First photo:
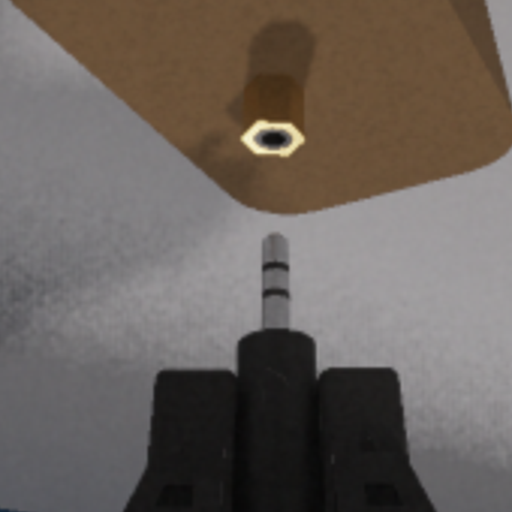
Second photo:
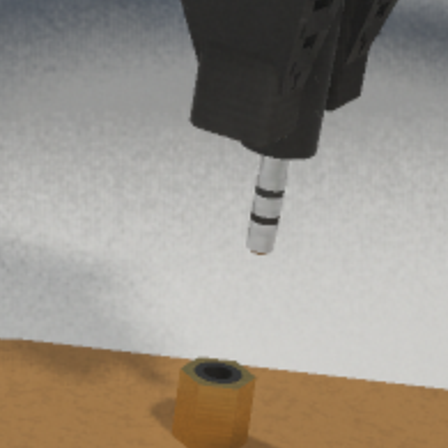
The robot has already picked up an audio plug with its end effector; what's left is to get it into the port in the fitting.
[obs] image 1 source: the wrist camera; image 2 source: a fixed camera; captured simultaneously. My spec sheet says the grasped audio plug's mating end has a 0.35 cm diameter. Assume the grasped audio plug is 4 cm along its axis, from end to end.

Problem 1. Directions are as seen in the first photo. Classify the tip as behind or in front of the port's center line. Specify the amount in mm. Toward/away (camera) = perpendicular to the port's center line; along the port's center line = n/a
3.4 mm in front
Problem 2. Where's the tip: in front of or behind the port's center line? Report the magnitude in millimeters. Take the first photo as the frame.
3.4 mm in front
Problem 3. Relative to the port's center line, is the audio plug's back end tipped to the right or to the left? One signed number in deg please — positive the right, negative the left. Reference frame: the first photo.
1
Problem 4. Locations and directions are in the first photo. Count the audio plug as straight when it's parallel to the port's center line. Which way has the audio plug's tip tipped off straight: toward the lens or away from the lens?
Away from the lens, by 3°.
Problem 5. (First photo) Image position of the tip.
(275, 238)
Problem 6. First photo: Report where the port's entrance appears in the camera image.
(273, 138)
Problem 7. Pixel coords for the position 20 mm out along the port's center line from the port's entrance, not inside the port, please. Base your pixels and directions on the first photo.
(271, 265)
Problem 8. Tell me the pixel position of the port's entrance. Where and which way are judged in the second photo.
(218, 372)
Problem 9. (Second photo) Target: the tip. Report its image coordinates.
(259, 250)
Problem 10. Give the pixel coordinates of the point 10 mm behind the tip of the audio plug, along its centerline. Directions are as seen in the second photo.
(272, 175)
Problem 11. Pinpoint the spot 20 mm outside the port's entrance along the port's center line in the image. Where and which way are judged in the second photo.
(238, 226)
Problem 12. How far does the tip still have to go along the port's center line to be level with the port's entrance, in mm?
17.9 mm
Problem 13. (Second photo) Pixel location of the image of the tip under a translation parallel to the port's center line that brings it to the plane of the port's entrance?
(240, 382)
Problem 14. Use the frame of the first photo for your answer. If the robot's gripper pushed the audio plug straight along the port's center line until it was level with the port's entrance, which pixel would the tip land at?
(276, 125)
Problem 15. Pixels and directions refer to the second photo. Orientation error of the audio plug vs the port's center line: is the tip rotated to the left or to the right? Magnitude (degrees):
2 degrees left
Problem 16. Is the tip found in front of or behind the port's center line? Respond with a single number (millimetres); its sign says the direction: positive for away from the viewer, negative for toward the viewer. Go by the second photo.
-1.8
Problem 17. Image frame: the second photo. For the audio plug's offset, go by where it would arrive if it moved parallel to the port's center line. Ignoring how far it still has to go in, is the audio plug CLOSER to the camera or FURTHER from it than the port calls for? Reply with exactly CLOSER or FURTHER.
CLOSER
